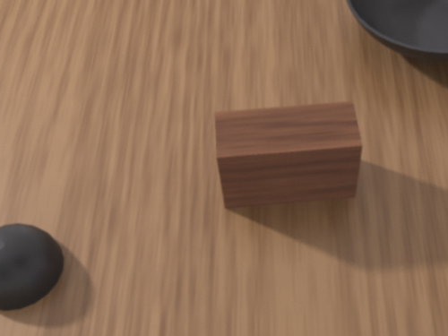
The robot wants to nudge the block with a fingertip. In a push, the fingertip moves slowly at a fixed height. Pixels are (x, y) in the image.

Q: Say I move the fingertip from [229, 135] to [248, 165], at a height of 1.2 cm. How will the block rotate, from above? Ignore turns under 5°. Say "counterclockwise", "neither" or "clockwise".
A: counterclockwise
